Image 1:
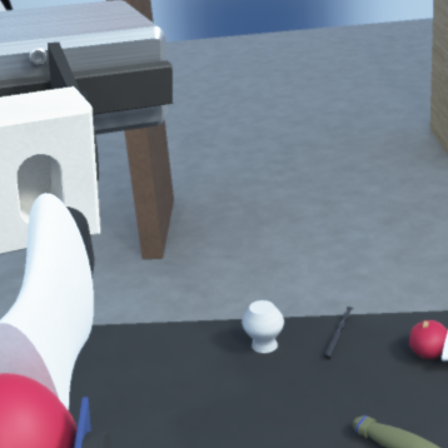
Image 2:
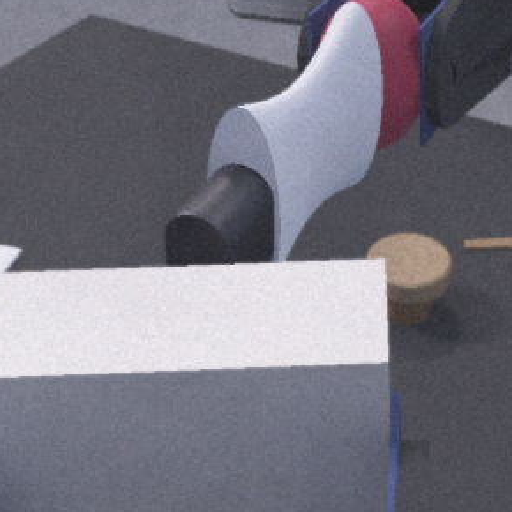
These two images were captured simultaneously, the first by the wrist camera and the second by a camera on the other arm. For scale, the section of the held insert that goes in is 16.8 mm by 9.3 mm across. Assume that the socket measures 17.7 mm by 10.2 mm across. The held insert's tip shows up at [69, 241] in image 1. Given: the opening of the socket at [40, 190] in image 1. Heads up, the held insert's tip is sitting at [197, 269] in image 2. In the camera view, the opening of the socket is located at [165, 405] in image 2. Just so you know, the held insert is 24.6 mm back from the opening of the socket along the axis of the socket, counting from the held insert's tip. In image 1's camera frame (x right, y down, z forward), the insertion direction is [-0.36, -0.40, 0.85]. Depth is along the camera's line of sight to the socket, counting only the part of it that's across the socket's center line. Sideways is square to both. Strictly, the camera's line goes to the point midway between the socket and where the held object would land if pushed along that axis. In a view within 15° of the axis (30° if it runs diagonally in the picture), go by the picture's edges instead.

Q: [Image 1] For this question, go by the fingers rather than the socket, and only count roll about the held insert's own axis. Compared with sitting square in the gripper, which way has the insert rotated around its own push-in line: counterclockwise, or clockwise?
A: It has rotated counterclockwise, by 5 degrees.

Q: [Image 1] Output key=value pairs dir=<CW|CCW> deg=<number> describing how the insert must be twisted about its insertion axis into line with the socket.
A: dir=CW deg=5

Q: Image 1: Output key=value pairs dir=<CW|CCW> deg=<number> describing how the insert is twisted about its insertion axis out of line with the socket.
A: dir=CCW deg=5

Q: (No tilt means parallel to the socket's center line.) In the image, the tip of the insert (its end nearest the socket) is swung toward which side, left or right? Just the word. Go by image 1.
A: right

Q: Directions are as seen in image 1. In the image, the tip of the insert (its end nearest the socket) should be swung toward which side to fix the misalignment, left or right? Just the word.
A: left
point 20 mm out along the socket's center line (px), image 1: [63, 230]
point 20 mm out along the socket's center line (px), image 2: [192, 290]
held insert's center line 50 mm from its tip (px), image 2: [349, 98]
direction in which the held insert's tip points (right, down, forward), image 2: [-0.34, 0.43, -0.84]
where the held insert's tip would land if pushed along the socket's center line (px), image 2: [165, 406]
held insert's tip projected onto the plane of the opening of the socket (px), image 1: [41, 191]
